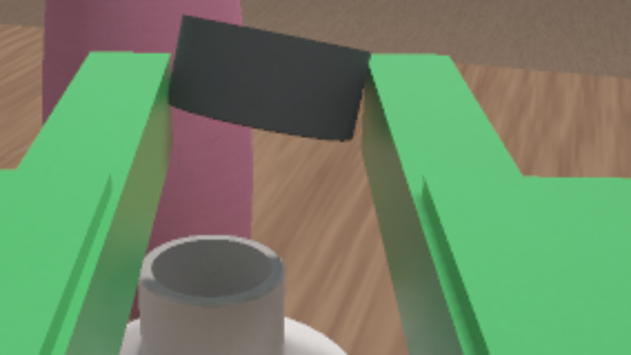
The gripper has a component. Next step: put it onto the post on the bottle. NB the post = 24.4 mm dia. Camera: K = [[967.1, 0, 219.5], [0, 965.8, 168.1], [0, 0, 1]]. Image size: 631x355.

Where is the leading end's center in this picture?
[259, 120]
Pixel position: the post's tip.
[211, 266]
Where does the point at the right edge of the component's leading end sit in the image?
[351, 139]
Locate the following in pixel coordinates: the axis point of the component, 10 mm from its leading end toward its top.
[272, 57]
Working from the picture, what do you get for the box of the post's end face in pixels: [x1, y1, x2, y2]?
[141, 234, 282, 302]
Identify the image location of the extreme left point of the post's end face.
[141, 266]
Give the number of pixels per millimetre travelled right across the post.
6.0
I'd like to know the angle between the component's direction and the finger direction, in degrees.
105°
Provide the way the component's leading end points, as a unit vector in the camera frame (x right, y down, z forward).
[-0.19, 0.97, 0.14]
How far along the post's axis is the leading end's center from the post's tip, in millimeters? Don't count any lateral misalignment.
26 mm
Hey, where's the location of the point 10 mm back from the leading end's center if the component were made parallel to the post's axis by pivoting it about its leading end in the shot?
[259, 58]
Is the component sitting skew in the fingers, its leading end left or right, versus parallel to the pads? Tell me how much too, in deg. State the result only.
left, 11°
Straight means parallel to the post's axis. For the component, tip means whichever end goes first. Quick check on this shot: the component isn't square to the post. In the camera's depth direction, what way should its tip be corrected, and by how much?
Away from the camera, 15°
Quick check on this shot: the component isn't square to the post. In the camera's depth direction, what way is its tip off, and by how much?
Toward the camera, 15°
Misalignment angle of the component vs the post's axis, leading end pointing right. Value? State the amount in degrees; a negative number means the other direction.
-11
